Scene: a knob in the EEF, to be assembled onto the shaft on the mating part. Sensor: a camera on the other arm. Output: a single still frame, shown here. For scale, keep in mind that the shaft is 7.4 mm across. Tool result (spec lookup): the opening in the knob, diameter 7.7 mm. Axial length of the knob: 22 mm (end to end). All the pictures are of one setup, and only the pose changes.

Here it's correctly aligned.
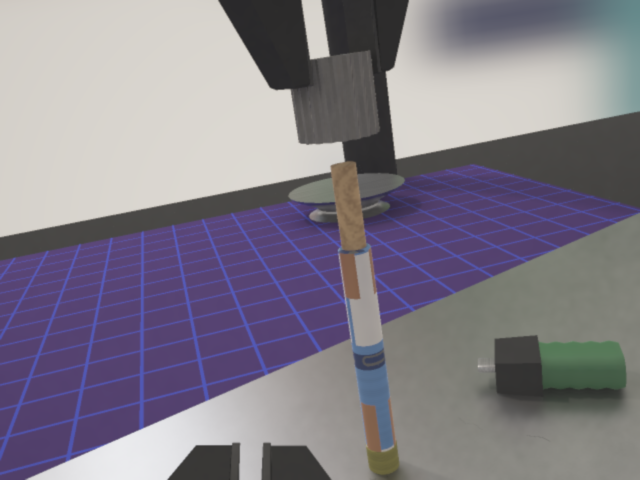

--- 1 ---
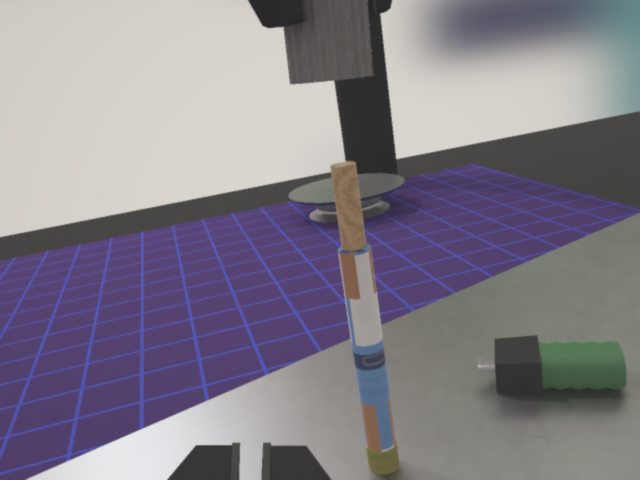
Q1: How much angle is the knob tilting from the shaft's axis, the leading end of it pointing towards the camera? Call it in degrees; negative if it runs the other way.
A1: 1
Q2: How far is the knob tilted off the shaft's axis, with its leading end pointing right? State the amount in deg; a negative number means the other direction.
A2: -2
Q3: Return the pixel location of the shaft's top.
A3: [342, 164]
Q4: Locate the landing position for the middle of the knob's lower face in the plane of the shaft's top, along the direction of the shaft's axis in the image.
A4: [343, 164]

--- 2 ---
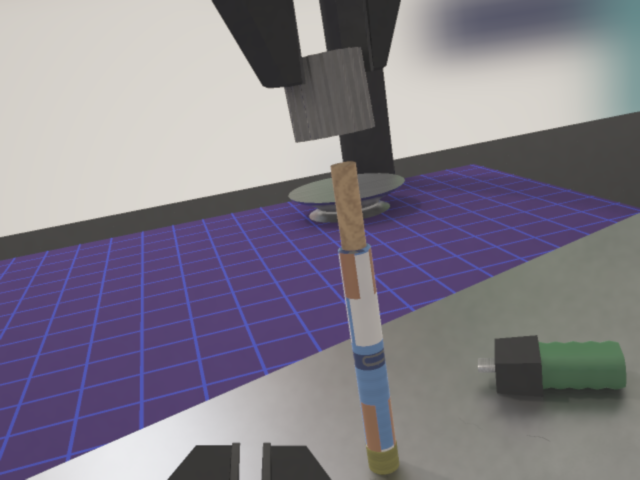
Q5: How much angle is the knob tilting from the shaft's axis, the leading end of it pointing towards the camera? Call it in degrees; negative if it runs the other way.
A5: 5
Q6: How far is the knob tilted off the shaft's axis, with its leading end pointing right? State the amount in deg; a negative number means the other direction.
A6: 3
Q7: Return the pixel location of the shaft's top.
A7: [342, 164]
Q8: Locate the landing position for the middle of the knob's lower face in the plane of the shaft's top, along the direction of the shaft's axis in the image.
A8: [339, 164]

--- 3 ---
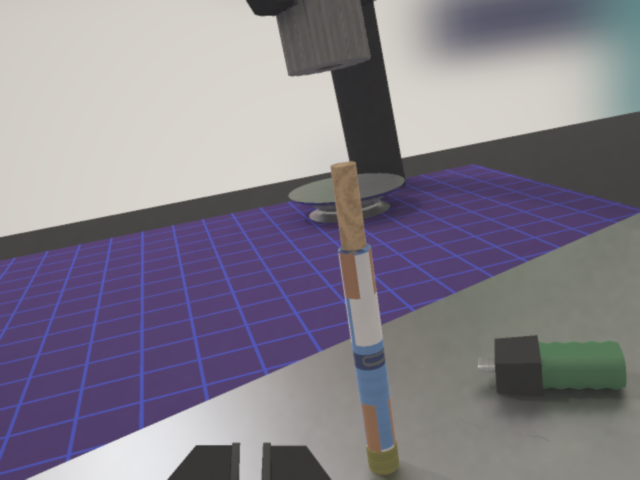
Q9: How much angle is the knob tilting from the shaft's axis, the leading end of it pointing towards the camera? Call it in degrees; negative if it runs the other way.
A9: 7
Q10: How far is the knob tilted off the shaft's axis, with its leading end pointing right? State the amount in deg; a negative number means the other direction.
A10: 3
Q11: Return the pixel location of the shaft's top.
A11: [342, 164]
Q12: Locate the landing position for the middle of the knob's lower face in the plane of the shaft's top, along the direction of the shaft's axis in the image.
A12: [342, 164]

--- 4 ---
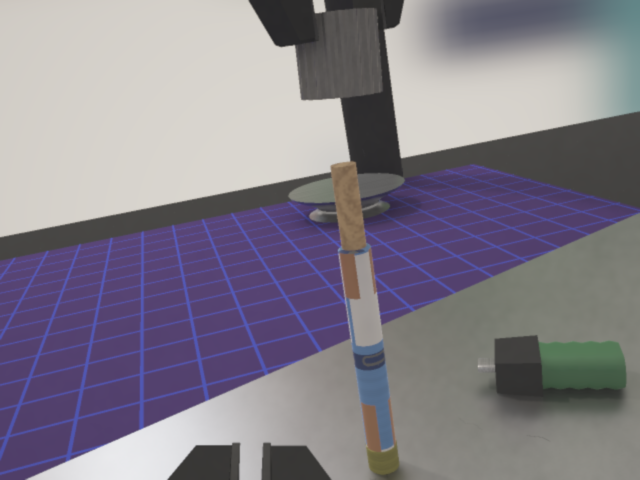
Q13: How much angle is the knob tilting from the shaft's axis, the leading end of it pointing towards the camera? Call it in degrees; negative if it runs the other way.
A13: 1
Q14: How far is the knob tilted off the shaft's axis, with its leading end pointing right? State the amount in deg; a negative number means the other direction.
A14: -2
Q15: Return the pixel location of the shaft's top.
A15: [342, 164]
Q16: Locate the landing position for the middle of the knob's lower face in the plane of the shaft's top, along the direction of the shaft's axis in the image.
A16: [350, 161]

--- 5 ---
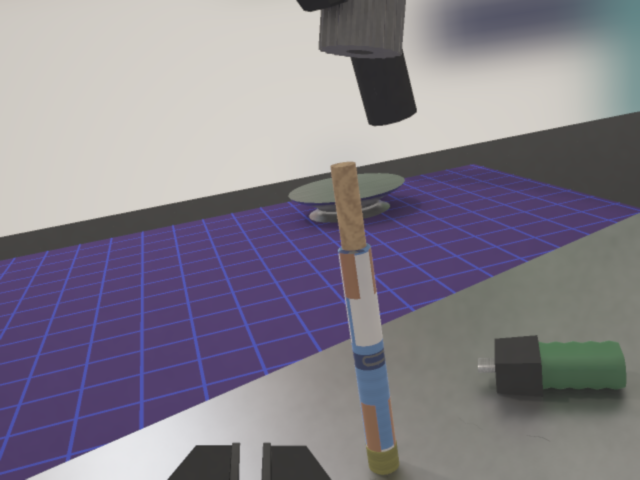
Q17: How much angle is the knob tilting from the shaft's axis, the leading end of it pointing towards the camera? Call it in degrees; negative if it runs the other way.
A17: 9
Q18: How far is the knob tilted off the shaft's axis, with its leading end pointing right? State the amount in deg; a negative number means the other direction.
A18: -12
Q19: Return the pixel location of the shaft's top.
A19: [342, 164]
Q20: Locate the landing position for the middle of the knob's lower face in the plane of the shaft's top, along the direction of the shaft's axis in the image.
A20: [372, 158]

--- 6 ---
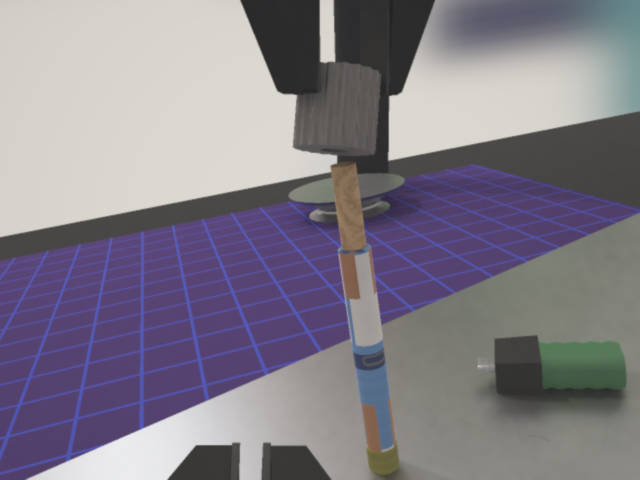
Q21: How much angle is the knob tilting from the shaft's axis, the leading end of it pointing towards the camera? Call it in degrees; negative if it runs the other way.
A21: 16
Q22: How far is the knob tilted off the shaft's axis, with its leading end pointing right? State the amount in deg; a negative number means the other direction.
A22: -12
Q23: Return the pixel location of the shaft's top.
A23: [342, 164]
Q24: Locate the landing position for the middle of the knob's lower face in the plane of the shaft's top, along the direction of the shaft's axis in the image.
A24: [336, 167]
